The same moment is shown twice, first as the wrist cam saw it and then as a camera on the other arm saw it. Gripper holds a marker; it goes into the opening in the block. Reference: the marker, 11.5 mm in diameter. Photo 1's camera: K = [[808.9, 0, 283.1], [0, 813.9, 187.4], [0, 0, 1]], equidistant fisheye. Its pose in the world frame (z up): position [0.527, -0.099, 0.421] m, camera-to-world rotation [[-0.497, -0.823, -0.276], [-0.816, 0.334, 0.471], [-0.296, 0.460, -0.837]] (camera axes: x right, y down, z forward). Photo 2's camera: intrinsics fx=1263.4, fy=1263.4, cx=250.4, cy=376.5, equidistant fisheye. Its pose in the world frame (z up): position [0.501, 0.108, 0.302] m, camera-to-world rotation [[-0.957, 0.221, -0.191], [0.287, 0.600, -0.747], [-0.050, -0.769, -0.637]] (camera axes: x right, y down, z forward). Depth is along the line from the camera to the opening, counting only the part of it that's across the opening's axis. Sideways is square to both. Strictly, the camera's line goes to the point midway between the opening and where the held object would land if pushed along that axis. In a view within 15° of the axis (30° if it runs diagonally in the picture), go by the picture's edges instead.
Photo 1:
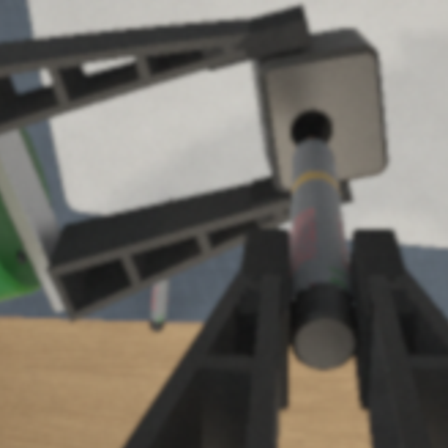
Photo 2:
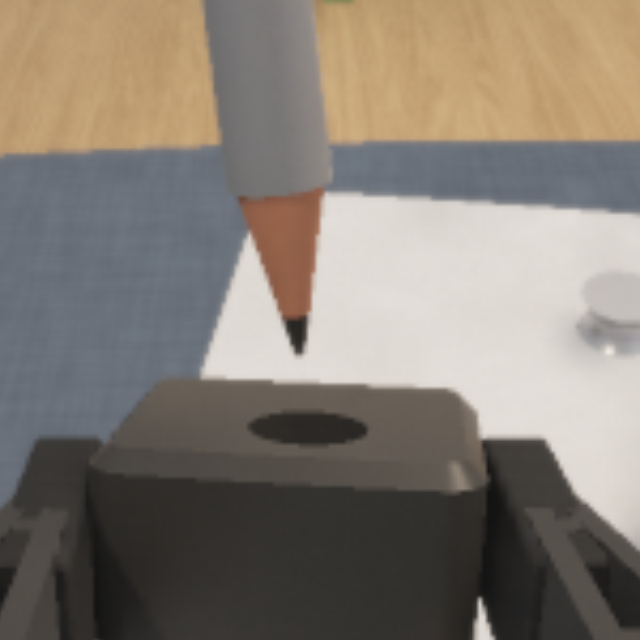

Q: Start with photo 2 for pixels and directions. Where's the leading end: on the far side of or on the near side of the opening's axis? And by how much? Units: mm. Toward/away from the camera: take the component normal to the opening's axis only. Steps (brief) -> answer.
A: Photo 2: leading end at (299, 354), opening at (308, 427)
Photo 1: leading end at (312, 139), opening at (311, 130)
Let g be the gap along the axis, d the offset away from photo 2's camera, and s the offset to the right in photo 2
s ≈ -1.2 mm
In photo 2 it looks 8.3 mm out along the axis: 0.96 g + 0.28 d = 8.3
In photo 1 it looks -1.1 mm across the axis (right is positive): 0.97 d - 0.23 s = -1.1
Solving: g = 9.1 mm, d = -1.4 mm
Final answer: 1.4 mm to the near side

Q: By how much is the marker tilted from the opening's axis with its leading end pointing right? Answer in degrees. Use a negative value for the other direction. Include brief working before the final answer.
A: Leading end at (299, 354)
30 mm back along its center line: (268, 91)
If it were straight, that would be at (305, 86)
The difference has a component of 36.1 px left
At about 9.3 px/mm, that's 36.1 / 9.3 = 3.9 mm
Its rear end leans asin(3.9 / 30) = 7° that way, so its leading end points right
Final answer: 7

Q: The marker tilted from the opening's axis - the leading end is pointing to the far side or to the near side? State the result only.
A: Far side

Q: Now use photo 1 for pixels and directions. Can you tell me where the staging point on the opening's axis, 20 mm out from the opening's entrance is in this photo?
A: (324, 156)

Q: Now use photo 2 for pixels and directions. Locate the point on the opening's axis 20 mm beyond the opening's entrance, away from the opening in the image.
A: (312, 256)

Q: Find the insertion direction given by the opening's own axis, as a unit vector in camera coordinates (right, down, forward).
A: [-0.01, 0.97, 0.24]

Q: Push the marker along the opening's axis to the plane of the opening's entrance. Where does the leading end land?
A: (297, 430)

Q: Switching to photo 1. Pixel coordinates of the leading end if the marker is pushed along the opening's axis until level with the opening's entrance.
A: (306, 128)

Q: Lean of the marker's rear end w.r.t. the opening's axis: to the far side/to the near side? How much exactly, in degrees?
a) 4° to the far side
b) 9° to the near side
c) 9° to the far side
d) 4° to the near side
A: b
